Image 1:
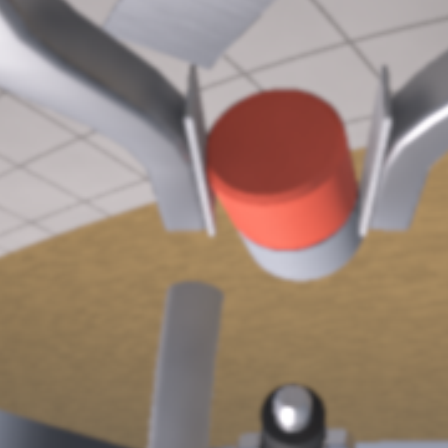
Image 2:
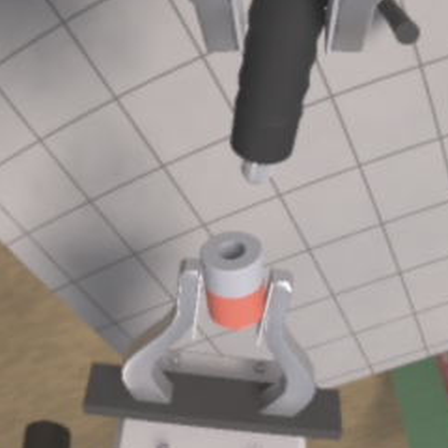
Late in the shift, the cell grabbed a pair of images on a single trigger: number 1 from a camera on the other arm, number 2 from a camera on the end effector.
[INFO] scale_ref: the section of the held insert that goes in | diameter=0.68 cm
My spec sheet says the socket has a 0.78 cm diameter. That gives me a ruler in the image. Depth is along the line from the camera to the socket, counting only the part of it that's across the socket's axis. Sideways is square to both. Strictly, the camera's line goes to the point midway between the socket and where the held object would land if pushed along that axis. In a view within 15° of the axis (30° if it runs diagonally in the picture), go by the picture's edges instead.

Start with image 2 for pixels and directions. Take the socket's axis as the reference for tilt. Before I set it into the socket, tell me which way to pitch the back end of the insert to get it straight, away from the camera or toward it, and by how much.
Away from the camera by 7°

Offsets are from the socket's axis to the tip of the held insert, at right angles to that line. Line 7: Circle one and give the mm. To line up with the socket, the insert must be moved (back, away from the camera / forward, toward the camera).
Back, away from the camera, 17 mm

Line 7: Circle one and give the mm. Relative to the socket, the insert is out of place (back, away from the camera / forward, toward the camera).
Forward, toward the camera, 17 mm

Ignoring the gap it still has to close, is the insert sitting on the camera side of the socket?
Yes

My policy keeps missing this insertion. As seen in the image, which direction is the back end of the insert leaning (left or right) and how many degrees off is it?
Right, 9 degrees

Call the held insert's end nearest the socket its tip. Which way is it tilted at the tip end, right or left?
left

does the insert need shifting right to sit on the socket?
no

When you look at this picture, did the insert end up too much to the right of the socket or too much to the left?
right
